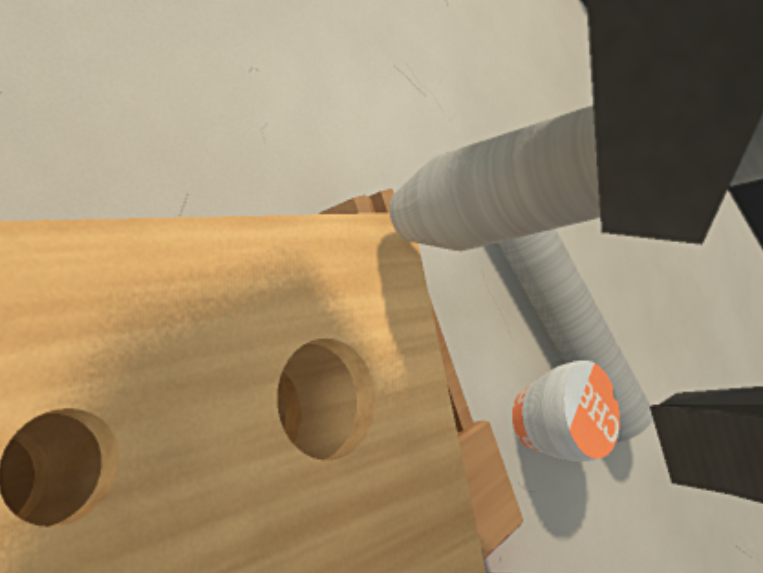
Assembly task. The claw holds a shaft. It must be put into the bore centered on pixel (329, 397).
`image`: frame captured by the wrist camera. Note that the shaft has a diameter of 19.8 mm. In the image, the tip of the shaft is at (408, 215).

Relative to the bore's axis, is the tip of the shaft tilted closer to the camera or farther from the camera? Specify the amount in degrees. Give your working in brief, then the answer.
Tip at (408, 215)
30 mm back along its center line: (528, 181)
If it were straight, that would be at (518, 171)
The difference has a component of 7.7 px farther from the camera
At about 3.1 px/mm, that's 7.7 / 3.1 = 2.5 mm
Its tail end leans asin(2.5 / 30) = 5° that way, so its tip points closer to the camera
=> 5° closer
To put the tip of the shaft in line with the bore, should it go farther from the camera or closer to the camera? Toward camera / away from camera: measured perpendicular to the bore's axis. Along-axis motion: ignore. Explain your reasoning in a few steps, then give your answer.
Tip at (408, 215), bore at (329, 397)
Gap along the axis ≈ 7.5 mm
Pushed straight in, it lands at (384, 224)
Its miss has a component of 101.5 px farther from the camera
Scale that way ≈ 3.97 px/mm
Offset = 101.5 / 3.97 = 25.6 mm
=> closer
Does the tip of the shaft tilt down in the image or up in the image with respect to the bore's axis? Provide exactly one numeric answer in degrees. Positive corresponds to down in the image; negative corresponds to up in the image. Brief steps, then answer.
Tip at (408, 215)
30 mm back along its center line: (528, 181)
If it were straight, that would be at (518, 171)
The difference has a component of 11.1 px down in the image
At about 5.32 px/mm, that's 11.1 / 5.32 = 2.1 mm
Its tail end leans asin(2.1 / 30) = 4° that way, so its tip points up in the image
=> -4
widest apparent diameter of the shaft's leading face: 54 px
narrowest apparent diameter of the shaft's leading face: 35 px
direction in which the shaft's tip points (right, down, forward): [-0.84, 0.24, 0.48]
